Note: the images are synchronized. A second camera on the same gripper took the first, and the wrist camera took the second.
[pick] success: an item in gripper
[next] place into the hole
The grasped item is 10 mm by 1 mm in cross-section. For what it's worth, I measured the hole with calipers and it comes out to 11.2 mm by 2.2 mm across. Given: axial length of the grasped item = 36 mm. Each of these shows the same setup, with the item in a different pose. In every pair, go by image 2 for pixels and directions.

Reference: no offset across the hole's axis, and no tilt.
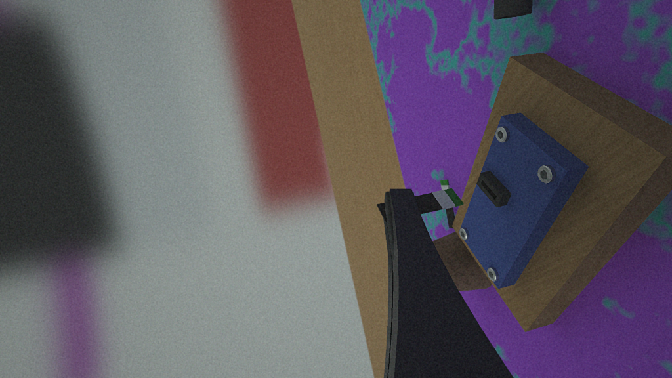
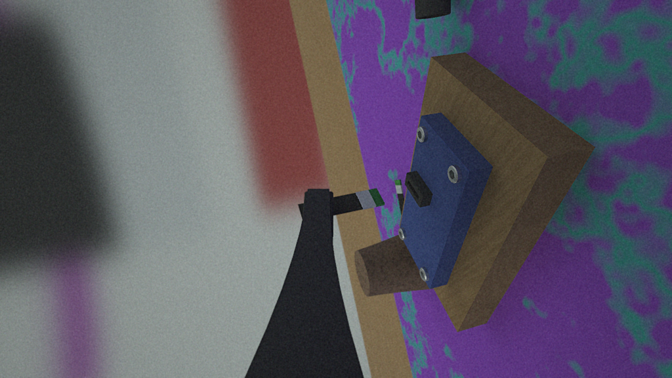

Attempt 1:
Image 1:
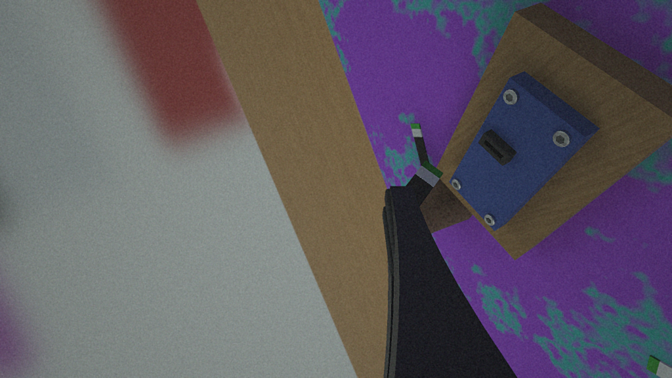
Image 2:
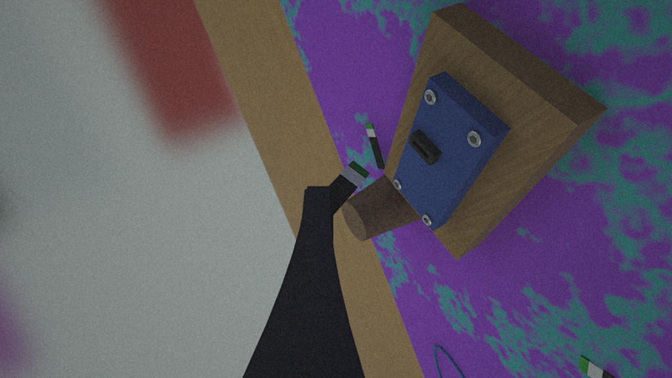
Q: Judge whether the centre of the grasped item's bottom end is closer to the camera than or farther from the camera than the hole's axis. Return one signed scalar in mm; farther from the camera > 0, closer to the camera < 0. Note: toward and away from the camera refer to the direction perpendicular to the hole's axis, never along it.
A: +9.4
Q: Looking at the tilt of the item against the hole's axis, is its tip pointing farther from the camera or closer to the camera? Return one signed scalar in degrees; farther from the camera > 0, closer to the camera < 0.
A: +11
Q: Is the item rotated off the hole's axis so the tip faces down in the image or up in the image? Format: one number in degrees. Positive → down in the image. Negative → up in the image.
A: -19
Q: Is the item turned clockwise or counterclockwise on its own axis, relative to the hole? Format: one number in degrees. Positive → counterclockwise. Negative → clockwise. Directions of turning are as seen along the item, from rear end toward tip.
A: -9
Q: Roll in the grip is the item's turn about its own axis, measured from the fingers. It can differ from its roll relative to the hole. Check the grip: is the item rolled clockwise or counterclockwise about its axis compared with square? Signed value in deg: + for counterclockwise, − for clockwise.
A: -20
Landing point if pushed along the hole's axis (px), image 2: x=406, y=146
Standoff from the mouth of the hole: 26.5 mm

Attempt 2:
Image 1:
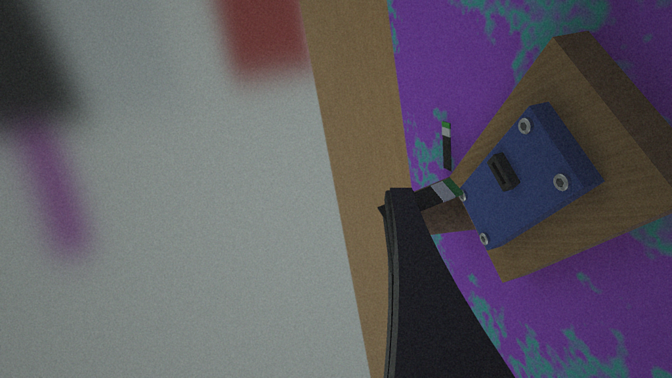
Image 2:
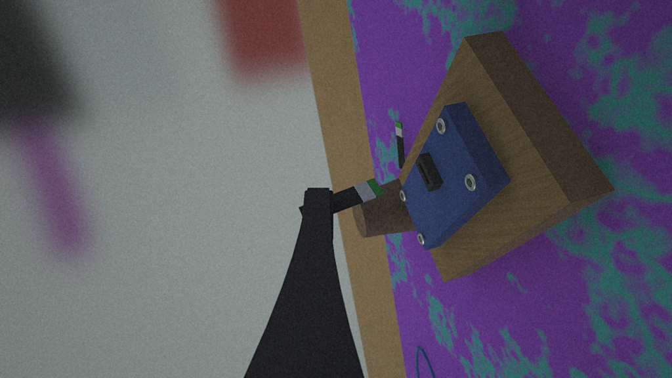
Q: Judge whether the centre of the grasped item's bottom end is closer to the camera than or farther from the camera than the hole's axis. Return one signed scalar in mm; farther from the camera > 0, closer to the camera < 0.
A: -1.9
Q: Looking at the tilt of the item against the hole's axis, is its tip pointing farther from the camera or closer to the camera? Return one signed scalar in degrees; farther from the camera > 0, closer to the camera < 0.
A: -2
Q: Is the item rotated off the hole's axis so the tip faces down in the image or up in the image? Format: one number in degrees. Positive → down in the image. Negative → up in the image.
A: -7
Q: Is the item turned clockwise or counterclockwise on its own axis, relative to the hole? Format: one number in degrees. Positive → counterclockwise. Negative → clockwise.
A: +19
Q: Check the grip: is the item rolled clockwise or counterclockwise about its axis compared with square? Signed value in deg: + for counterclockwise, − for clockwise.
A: -1
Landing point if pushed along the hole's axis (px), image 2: x=425, y=174
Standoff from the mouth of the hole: 22.2 mm

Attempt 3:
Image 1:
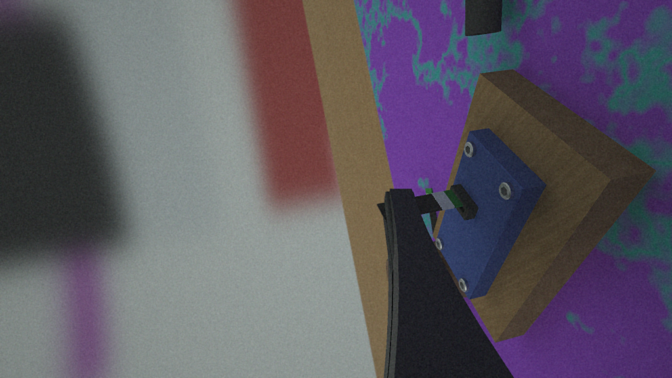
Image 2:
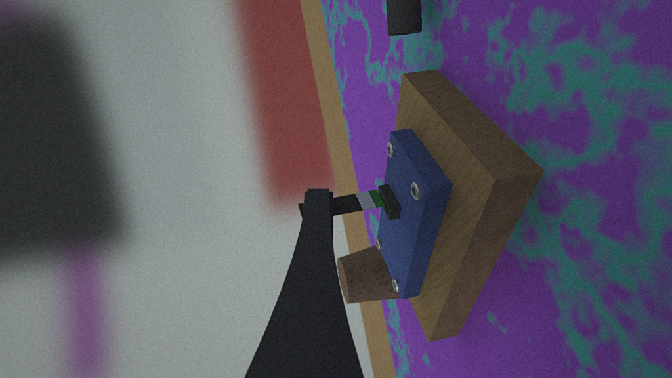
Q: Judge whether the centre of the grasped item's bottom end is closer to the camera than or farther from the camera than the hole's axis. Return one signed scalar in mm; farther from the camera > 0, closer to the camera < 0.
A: -5.2
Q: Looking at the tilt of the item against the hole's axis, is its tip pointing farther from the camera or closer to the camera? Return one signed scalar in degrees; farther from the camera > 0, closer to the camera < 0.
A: +3
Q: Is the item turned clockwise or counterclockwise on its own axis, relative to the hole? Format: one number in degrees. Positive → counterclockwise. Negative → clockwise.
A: 0
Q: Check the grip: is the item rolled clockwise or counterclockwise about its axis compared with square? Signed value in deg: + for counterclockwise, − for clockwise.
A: 0
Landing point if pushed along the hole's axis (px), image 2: x=385, y=196
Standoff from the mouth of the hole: 2.6 mm
